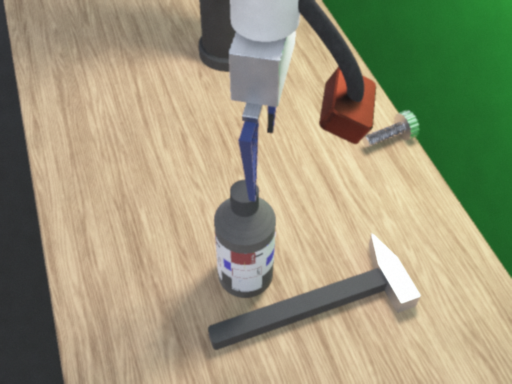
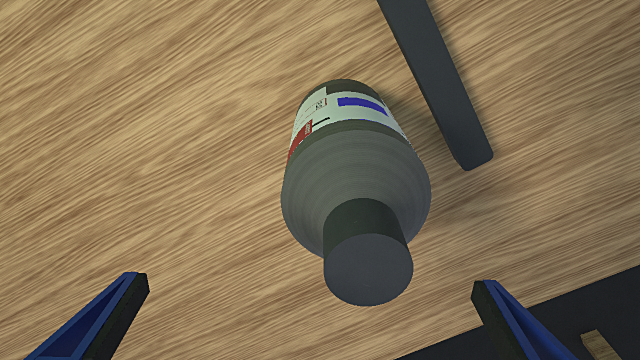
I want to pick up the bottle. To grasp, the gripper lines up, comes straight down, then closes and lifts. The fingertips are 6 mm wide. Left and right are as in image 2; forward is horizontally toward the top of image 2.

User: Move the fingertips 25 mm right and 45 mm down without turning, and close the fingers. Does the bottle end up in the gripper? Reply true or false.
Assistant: false
